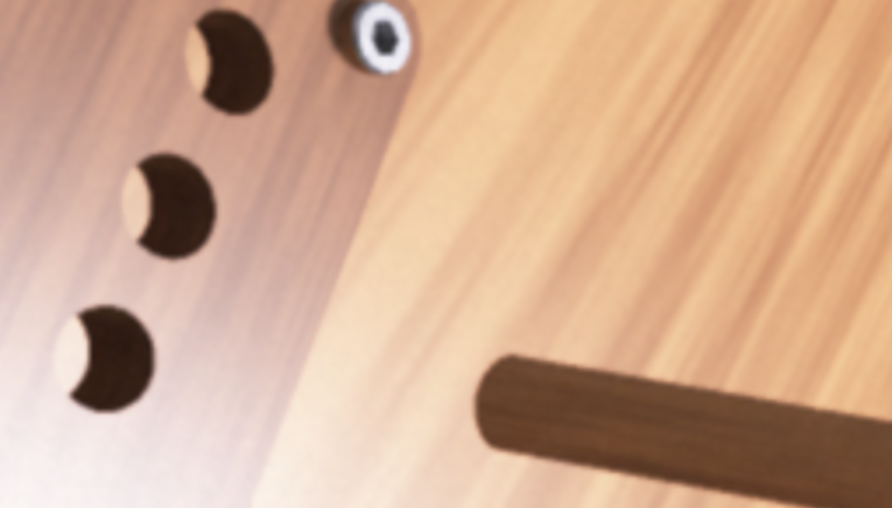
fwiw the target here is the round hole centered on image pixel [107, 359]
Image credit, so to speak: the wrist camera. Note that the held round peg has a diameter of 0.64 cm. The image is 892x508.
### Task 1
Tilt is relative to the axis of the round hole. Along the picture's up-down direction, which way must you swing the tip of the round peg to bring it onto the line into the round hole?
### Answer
Downward
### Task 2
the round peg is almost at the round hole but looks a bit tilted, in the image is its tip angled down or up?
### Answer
its tip is angled up.
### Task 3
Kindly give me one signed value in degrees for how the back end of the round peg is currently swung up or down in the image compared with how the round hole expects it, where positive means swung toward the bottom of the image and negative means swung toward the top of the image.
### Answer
+3°
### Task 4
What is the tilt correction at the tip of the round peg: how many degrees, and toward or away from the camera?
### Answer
2° away from the camera
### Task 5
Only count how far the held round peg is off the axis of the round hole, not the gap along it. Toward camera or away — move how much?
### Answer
5 mm toward the camera.
